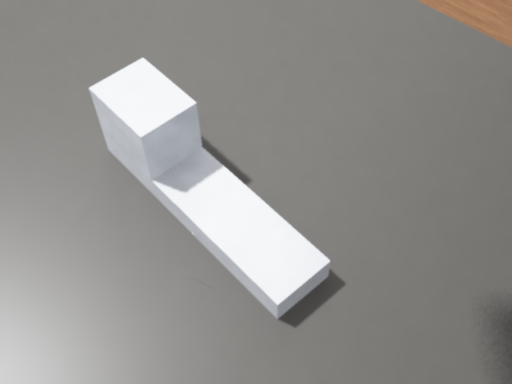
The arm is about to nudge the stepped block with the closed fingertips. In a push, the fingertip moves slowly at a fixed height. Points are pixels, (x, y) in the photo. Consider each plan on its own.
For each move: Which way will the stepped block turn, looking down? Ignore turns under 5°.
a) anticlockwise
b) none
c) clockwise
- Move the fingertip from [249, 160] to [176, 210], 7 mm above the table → c
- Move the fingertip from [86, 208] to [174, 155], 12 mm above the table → c
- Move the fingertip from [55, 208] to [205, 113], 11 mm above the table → c
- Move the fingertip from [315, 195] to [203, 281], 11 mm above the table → c
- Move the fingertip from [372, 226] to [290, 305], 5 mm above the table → c
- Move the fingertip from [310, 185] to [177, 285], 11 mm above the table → c
